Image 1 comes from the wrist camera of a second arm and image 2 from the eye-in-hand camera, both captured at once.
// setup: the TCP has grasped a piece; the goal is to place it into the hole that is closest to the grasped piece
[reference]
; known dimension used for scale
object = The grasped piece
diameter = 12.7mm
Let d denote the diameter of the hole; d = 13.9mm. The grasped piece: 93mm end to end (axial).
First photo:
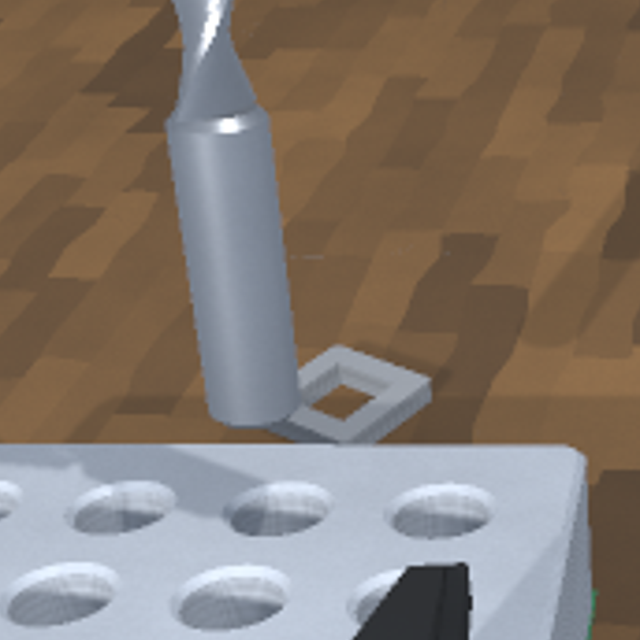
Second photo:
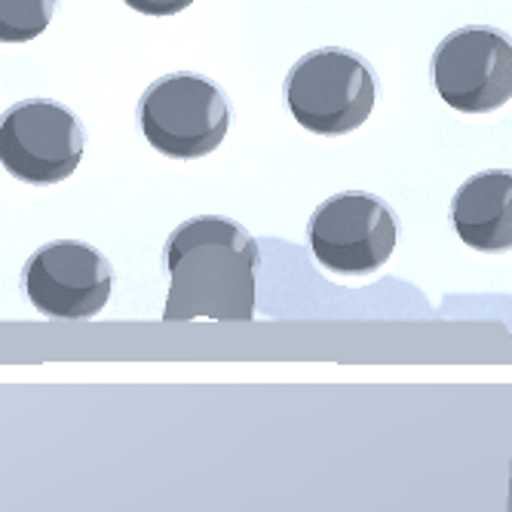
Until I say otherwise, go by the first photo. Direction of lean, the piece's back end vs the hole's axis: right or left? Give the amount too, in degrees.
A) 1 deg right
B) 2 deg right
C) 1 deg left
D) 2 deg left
B
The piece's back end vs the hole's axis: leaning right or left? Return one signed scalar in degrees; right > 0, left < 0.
2
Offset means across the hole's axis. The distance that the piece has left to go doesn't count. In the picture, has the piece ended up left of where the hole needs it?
Yes
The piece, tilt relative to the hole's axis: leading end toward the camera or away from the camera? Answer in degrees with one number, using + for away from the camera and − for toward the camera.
1
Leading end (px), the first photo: [256, 413]
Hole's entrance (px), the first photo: [278, 508]
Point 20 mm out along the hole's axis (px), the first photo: [257, 382]
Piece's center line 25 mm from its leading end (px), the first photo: [233, 240]
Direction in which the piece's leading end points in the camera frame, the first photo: [0.03, 0.84, 0.54]
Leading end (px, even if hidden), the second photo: [213, 281]
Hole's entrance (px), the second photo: [210, 262]
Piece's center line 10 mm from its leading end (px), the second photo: [210, 299]
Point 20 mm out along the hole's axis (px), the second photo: [210, 296]
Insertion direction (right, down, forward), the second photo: [0.01, -0.36, 0.93]
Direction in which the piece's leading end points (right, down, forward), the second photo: [0.05, -0.36, 0.93]
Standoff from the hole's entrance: 15.7 mm
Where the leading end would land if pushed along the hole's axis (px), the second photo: [212, 256]
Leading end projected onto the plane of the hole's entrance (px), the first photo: [272, 511]
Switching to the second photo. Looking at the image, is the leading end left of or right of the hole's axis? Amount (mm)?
0.4 mm right
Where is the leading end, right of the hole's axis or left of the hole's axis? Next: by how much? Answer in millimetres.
0.4 mm right
